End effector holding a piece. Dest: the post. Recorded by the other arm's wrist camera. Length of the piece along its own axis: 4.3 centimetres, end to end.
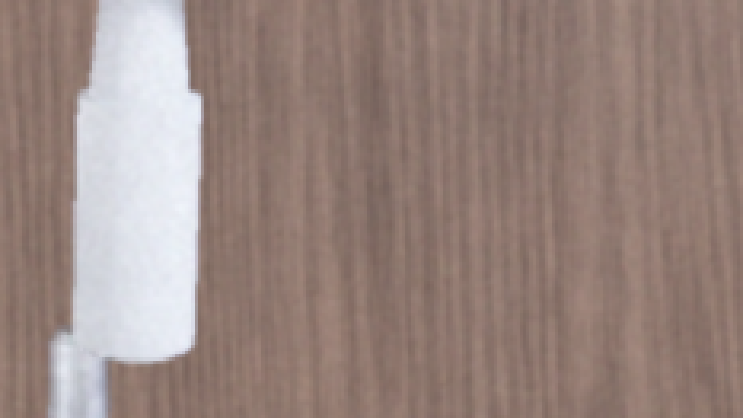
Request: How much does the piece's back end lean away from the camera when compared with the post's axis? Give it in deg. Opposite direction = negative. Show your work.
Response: If it were straight, the piece would be seen about 76° from end-on
It's seen about 70° from end-on
Its back end leans 76 - 70 = 6° closer to the camera, so its leading end points farther from the camera
Answer: -6
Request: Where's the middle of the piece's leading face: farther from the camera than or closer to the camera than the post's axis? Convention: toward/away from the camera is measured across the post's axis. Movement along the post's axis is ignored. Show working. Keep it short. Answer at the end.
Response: Leading end at [133, 342], post at [80, 329]
Gap along the axis ≈ 0.6 mm
Pushed straight on, it lands at [133, 349]
Its miss has a component of 18.8 px closer to the camera
Scale that way ≈ 3.12 px/mm
Offset = 18.8 / 3.12 = 6.0 mm
Answer: Closer
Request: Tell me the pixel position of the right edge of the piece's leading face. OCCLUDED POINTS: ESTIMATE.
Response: [193, 343]
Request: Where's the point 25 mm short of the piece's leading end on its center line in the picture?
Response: [140, 25]
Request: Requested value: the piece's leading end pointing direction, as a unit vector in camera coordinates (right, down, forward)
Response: [-0.02, 0.99, 0.14]
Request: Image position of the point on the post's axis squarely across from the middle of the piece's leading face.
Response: [80, 323]
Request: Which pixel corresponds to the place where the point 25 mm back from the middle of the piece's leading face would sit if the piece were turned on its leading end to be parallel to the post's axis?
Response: [134, 23]
